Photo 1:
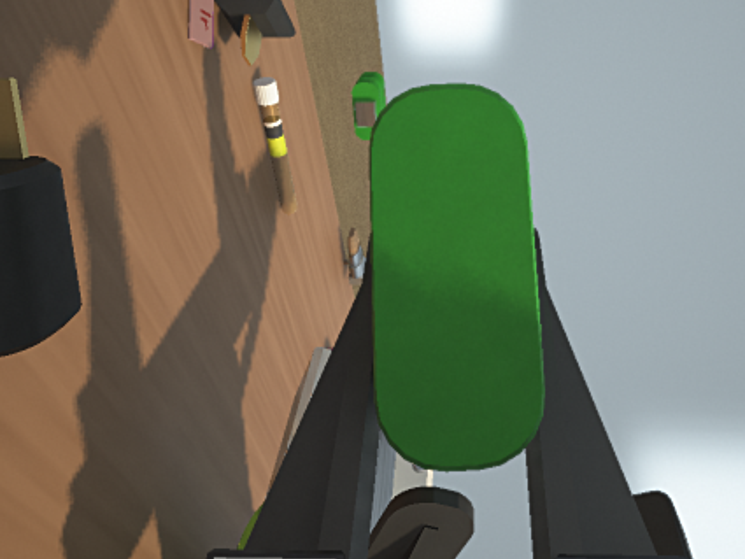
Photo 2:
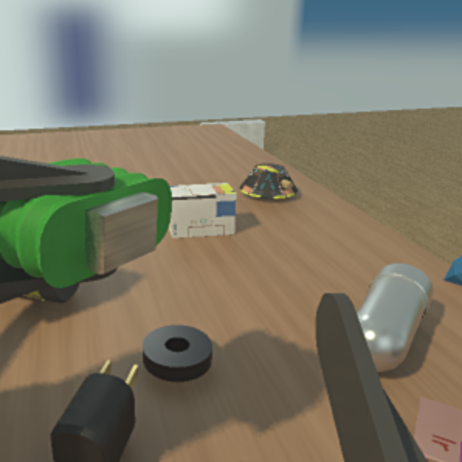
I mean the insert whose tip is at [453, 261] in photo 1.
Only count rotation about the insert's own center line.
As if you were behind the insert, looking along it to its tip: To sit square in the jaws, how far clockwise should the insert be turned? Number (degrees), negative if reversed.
+3
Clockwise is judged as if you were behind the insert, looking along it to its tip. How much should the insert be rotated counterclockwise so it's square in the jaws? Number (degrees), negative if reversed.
-3
